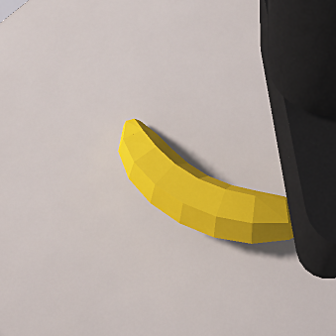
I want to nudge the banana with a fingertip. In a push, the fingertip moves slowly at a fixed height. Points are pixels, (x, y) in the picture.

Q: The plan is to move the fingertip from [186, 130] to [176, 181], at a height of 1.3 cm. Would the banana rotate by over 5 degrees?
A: Yes
